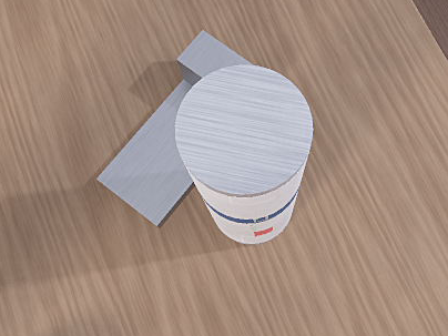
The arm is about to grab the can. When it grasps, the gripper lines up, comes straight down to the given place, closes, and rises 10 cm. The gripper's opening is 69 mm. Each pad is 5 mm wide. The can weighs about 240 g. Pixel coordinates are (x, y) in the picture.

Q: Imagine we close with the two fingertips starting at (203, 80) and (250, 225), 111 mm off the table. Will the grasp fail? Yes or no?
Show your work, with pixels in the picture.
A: Way in: clear.
The fingers overlap it by 23 mm from their tips.
Width at the pads: 50 mm
Once gripped, the pads press on it about 15° from head-on.
Weight: about 240 g
Center of mass: (249, 176), 8 mm horizontally from the middle of where it's gripped
The pads can hold that.
Answer: No
